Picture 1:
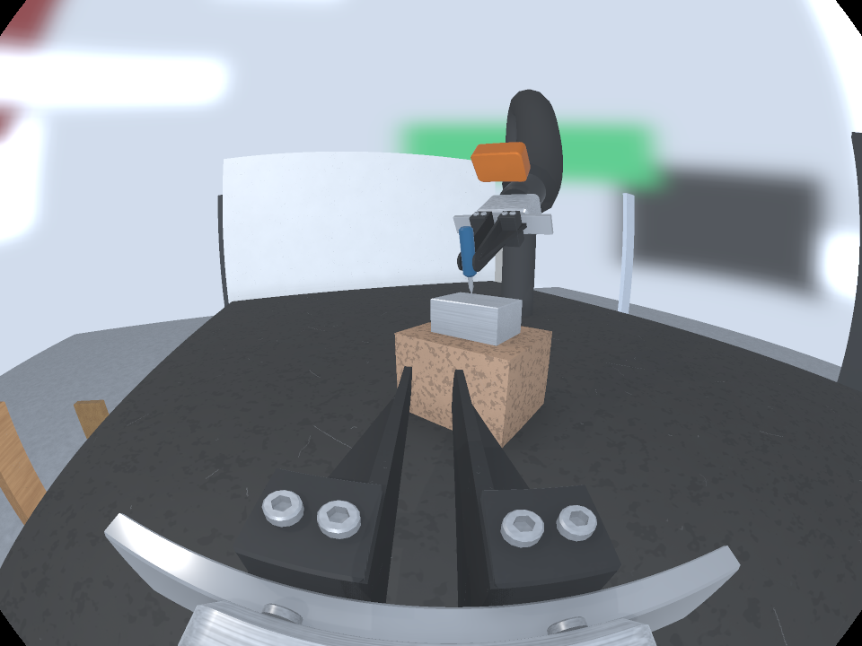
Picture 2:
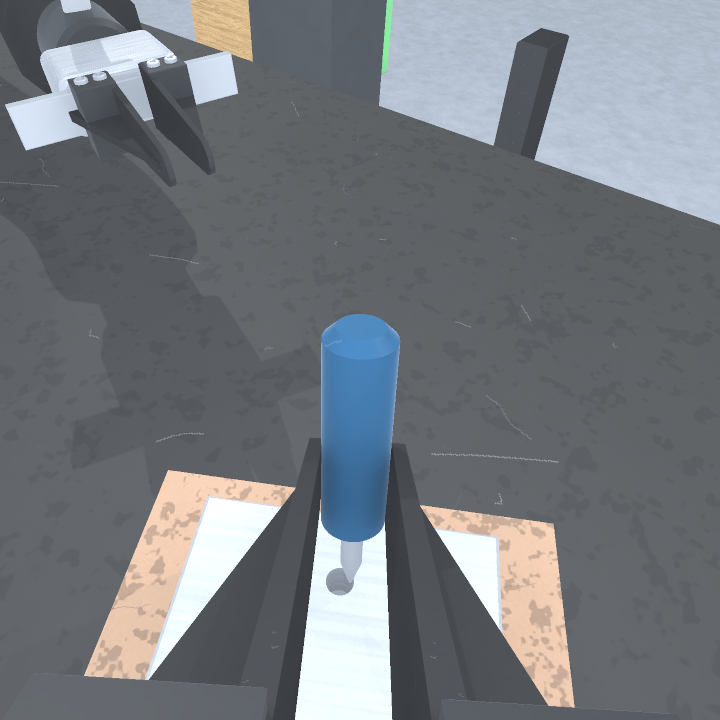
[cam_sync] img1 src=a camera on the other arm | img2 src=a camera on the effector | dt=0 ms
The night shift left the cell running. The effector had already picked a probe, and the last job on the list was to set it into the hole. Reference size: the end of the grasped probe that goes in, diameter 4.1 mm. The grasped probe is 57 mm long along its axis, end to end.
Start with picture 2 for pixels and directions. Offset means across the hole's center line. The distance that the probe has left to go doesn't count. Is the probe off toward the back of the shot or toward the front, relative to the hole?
Toward the front

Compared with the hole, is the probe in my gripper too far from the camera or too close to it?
It's too close to the camera.

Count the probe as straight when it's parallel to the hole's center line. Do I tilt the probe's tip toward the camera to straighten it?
No.

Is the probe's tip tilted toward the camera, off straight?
Yes.

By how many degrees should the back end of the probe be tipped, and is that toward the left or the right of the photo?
2°, toward the right.

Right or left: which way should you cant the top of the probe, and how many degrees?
Right, 2 degrees

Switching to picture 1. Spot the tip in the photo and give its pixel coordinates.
(471, 293)

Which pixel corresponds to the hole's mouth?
(472, 300)

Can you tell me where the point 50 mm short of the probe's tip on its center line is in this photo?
(466, 235)

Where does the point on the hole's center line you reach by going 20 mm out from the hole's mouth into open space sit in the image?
(472, 276)

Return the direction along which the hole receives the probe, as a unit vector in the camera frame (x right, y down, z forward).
[0.01, 0.97, 0.25]

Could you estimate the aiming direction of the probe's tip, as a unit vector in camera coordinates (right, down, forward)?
[0.13, 0.89, 0.44]

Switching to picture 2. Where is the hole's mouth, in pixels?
(339, 581)

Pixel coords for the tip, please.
(350, 581)

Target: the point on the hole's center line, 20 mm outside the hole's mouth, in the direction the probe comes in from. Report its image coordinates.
(343, 534)

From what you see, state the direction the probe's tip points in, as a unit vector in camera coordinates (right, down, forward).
[-0.03, 0.85, 0.53]

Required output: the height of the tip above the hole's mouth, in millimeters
5 mm

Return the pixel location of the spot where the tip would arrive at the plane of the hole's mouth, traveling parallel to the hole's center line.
(349, 592)

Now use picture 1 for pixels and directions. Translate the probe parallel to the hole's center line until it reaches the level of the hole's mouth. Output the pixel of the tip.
(471, 299)
